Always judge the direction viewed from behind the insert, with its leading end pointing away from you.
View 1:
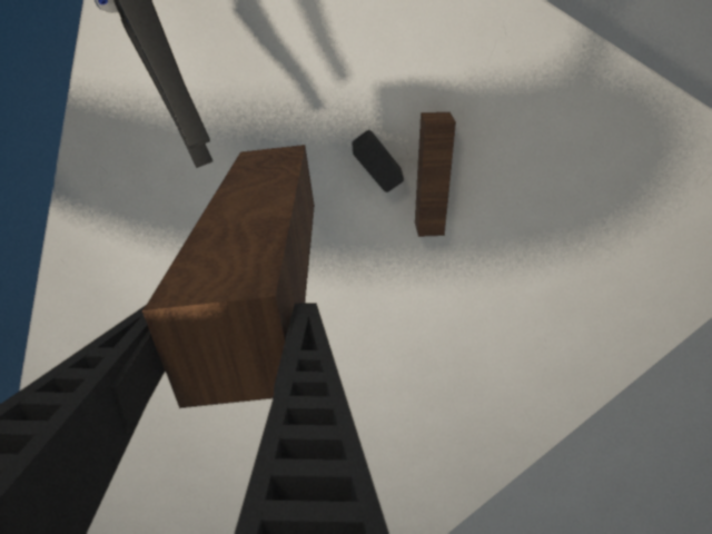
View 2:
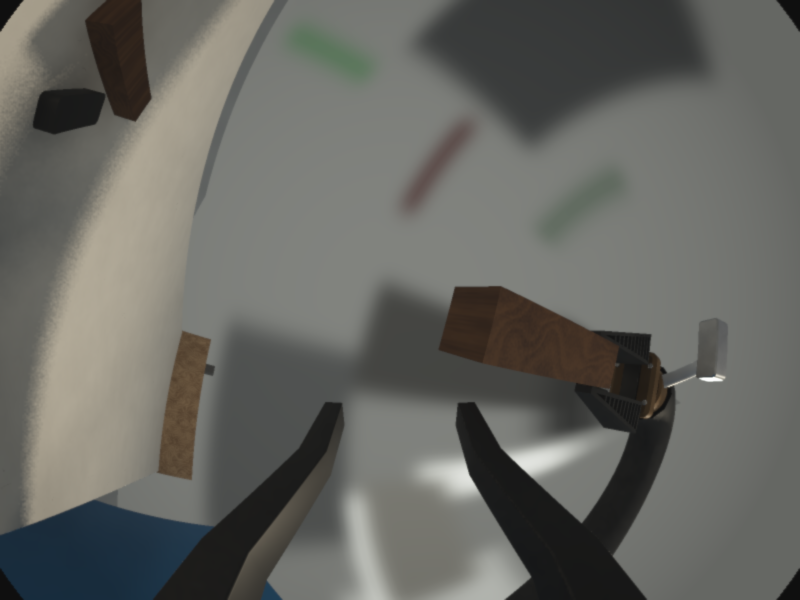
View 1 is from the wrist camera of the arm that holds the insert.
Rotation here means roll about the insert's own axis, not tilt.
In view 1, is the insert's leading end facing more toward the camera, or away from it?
Away
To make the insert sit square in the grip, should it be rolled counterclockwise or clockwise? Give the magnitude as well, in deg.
Clockwise, 6°
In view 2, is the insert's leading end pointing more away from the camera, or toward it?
Toward
